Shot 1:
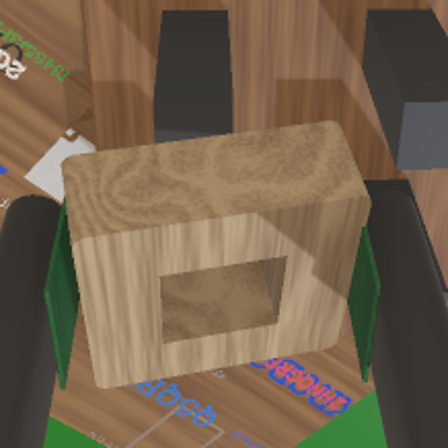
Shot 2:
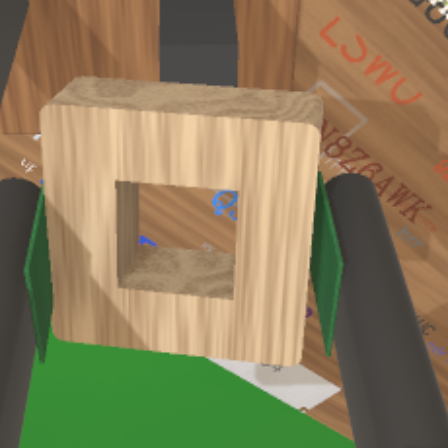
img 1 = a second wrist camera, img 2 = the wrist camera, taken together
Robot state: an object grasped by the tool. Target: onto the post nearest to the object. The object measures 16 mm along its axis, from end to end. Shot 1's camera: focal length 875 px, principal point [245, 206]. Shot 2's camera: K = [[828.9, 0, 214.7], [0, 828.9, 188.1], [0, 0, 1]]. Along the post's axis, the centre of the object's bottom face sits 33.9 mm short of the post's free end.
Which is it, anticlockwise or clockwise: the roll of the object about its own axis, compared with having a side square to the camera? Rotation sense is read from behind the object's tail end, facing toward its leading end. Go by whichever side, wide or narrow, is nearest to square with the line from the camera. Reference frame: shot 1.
clockwise

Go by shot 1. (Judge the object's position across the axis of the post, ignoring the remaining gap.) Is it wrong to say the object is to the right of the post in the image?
No

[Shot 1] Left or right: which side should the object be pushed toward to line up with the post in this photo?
left

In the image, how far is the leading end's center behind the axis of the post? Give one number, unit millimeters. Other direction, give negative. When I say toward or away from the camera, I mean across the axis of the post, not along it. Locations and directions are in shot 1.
-3

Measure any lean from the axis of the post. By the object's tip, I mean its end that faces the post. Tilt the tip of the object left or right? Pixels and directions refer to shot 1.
Right

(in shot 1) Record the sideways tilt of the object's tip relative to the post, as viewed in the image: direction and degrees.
Left, 11.4°

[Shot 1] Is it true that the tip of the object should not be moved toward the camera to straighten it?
Yes

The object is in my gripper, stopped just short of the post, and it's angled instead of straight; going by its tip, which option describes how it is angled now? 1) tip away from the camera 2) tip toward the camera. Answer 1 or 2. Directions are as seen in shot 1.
2
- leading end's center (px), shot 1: [203, 224]
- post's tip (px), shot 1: [194, 139]
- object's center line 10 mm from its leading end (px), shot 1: [215, 272]
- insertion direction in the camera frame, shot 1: [-0.04, -0.57, 0.82]
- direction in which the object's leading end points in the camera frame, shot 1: [-0.23, -0.76, 0.61]
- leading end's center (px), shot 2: [192, 201]
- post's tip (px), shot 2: [198, 79]
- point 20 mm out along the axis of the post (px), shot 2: [201, 137]
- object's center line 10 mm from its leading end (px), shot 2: [182, 226]
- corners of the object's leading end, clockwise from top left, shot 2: [70, 74], [324, 93], [305, 317], [80, 293]
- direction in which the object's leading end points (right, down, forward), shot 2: [0.15, -0.39, 0.91]
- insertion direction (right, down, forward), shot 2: [-0.04, -0.64, 0.77]
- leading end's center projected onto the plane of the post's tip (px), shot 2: [189, 93]
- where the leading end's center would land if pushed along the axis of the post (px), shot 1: [203, 124]

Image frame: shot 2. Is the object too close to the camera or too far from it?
Too far

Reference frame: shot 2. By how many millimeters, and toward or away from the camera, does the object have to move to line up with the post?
3 mm toward the camera.
